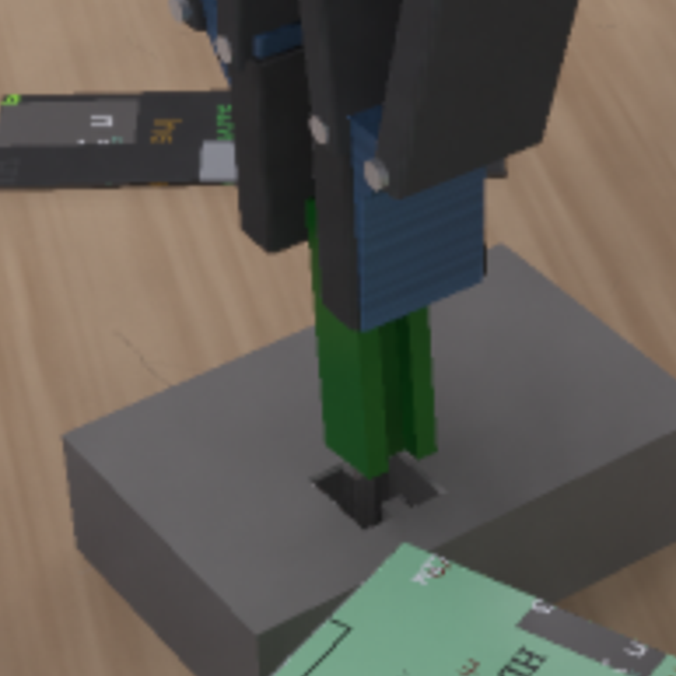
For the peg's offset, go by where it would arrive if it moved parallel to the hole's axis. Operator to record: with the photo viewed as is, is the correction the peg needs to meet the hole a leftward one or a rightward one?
Leftward
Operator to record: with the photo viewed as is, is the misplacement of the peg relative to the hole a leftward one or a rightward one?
Rightward
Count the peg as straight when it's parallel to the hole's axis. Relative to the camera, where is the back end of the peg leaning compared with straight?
Away from the camera
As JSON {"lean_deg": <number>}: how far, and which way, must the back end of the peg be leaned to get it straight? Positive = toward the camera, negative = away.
{"lean_deg": 9}
